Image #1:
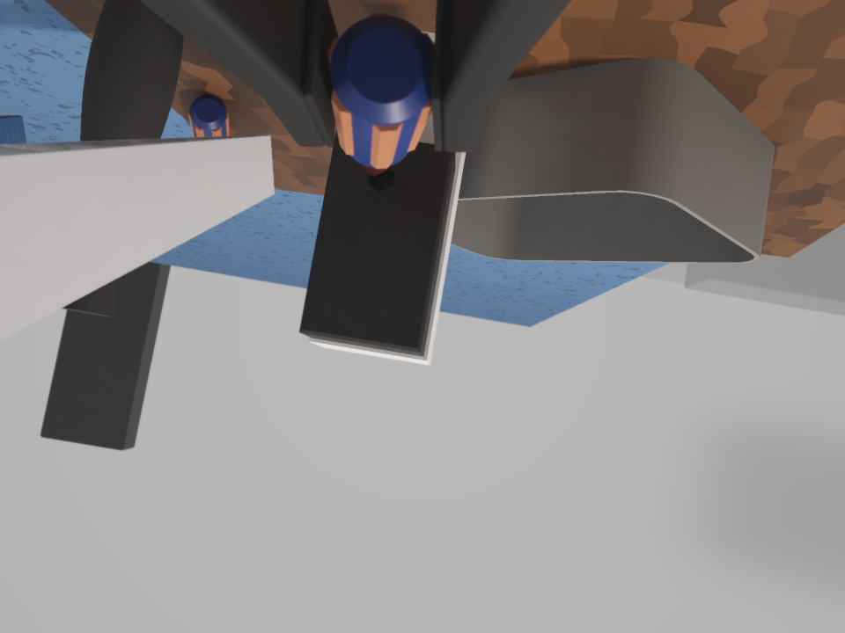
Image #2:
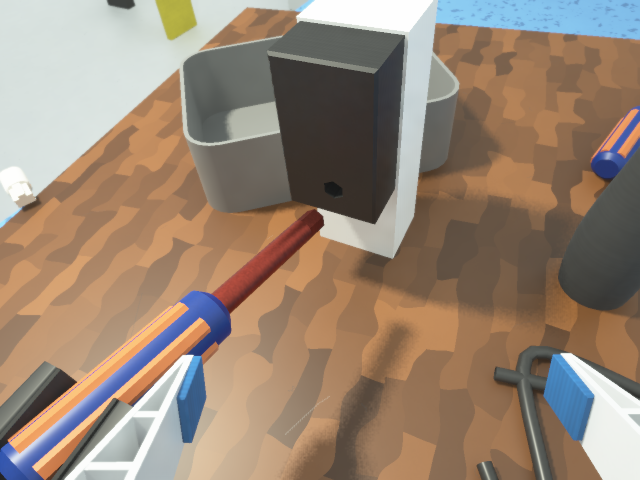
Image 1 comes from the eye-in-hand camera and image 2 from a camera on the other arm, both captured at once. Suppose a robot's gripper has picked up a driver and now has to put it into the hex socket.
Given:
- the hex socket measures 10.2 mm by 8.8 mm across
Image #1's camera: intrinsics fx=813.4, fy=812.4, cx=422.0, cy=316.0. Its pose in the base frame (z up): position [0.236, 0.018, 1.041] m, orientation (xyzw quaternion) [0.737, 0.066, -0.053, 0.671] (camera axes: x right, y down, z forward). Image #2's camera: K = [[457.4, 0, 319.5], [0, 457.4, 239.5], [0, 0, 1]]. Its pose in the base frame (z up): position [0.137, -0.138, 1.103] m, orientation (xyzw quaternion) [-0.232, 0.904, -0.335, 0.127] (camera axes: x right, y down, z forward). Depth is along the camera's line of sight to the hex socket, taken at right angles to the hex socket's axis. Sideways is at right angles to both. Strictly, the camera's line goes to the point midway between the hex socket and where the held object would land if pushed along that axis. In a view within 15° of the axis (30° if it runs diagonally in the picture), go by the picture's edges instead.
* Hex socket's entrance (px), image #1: (381, 178)
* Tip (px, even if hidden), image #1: (374, 162)
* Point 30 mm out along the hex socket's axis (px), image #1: (372, 152)
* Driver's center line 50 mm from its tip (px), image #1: (377, 138)
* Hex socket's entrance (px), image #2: (333, 190)
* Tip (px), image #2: (316, 217)
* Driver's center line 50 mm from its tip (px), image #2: (234, 291)
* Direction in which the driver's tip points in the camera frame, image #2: [0.57, -0.55, 0.61]
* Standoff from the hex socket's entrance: 18 mm
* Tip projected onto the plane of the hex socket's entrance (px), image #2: (334, 190)
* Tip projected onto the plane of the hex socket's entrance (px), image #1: (379, 177)
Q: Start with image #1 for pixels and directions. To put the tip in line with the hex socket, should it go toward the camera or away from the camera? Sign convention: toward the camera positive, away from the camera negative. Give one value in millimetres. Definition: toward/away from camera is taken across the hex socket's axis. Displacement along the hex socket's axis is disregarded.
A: 0
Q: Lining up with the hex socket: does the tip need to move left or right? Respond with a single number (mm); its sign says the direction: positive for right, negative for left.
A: 1
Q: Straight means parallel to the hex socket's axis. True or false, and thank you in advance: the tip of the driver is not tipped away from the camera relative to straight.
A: False
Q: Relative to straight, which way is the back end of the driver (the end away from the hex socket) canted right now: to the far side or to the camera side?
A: Camera side
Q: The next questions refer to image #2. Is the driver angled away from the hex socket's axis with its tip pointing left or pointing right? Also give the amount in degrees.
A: Right, 11°
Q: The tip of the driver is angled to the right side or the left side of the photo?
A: It is angled to the right side.
